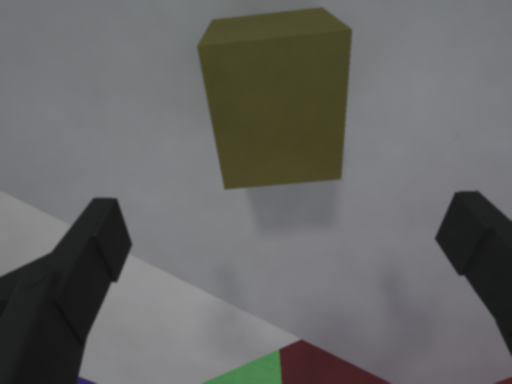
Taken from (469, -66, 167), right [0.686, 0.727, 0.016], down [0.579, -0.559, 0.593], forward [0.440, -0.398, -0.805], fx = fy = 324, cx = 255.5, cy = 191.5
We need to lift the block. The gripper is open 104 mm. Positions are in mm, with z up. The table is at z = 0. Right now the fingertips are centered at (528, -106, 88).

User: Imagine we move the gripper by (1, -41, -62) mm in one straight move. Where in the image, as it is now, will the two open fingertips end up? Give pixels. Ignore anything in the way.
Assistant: (119, 185) and (314, 182)

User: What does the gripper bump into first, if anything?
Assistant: Nothing
